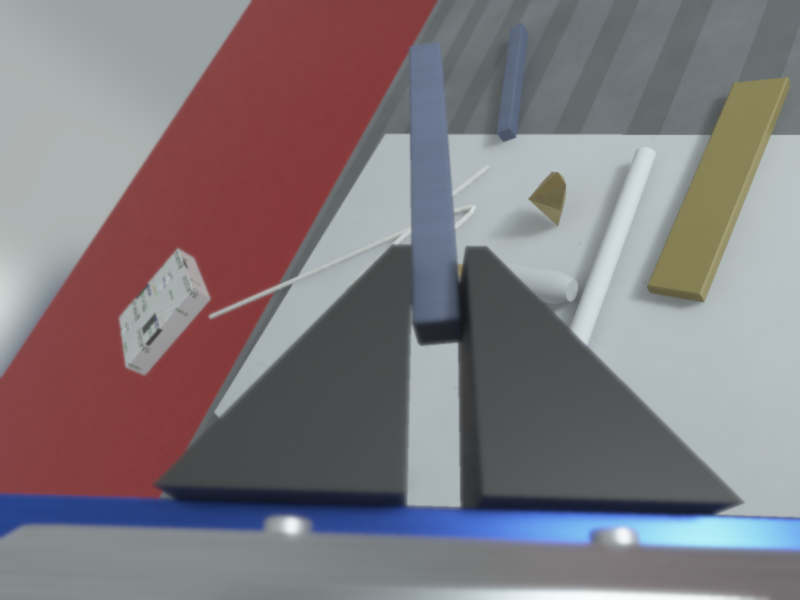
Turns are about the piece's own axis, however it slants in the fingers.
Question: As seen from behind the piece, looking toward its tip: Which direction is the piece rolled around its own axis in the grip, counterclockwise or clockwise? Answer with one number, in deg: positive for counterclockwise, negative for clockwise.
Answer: 10
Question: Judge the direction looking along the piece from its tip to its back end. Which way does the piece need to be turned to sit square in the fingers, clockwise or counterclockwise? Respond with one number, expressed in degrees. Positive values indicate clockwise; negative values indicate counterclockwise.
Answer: -10
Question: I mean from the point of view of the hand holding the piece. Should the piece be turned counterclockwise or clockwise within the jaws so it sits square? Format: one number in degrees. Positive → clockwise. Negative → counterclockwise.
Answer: 10
